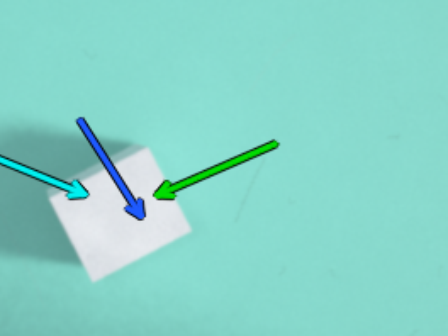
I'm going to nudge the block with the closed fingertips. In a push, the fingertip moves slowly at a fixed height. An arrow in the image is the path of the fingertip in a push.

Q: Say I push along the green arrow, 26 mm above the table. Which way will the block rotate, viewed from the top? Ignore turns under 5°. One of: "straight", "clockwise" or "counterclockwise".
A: straight
